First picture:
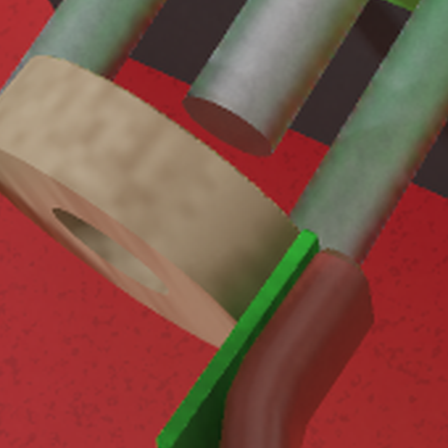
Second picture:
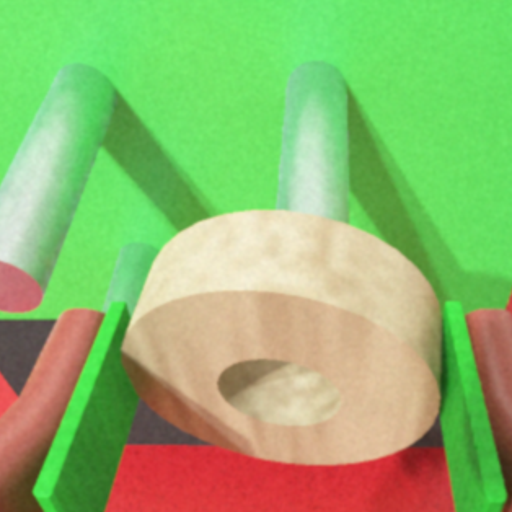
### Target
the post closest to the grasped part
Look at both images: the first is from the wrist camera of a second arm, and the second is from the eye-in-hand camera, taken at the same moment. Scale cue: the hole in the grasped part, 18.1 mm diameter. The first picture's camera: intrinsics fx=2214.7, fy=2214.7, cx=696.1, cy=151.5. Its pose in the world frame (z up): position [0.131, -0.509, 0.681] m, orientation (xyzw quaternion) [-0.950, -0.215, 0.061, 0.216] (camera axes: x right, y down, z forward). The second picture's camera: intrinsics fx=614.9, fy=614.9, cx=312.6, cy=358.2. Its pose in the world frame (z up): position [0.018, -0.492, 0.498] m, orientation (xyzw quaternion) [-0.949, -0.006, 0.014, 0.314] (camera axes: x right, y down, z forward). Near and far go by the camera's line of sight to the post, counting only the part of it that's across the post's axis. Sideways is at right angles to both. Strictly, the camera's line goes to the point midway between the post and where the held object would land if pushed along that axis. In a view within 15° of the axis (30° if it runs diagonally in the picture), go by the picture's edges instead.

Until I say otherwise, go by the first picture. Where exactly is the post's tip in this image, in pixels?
(227, 127)
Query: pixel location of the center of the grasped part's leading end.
(176, 167)
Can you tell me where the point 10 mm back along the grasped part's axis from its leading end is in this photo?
(128, 228)
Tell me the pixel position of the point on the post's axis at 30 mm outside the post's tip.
(104, 320)
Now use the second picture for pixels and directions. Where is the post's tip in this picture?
(310, 287)
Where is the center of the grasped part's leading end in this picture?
(293, 320)
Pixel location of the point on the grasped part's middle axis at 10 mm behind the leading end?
(283, 373)
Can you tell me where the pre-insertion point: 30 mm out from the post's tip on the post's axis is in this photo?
(305, 447)
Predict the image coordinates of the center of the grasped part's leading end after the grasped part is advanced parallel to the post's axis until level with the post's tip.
(295, 282)
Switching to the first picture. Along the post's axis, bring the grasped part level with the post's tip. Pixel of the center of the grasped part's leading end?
(209, 116)
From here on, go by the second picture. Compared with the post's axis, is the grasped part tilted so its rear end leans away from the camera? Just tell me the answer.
yes
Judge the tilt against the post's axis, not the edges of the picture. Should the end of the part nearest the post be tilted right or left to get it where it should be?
left
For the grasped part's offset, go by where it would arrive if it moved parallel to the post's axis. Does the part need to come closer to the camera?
No.
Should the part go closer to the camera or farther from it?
Farther
